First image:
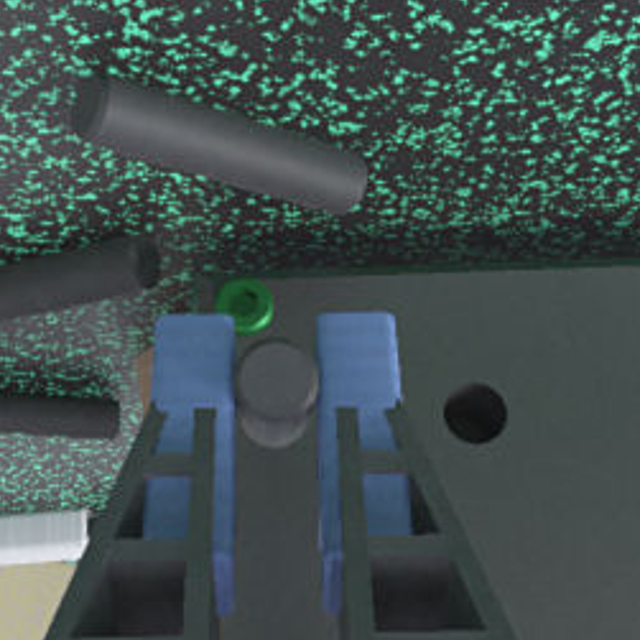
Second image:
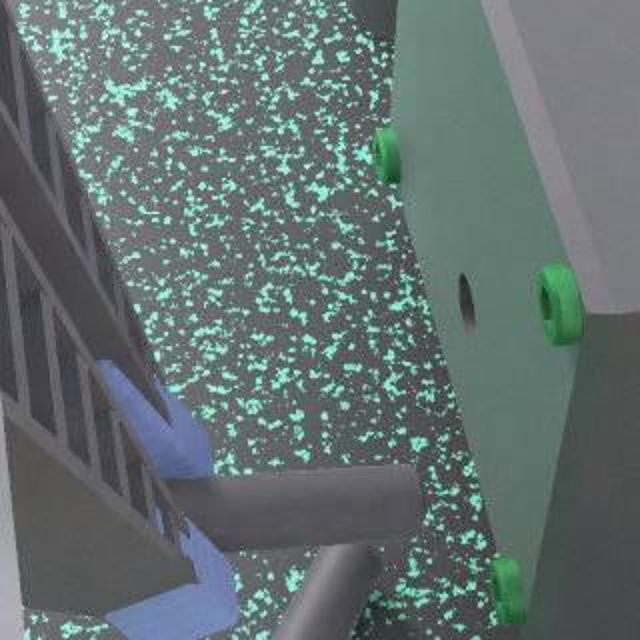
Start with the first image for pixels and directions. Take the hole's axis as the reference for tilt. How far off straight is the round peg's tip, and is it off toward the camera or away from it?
11°, away from the camera
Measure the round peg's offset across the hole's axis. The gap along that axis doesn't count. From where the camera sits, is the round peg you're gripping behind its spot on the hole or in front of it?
In front
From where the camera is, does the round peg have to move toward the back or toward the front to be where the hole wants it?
back
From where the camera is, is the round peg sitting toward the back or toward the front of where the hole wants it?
front
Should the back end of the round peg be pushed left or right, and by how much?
Left, 3°
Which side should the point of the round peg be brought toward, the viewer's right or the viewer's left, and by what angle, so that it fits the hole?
The viewer's right, 3°
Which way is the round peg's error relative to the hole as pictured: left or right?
Left
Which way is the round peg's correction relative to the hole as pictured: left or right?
Right
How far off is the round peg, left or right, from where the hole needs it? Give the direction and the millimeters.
21.3 mm left
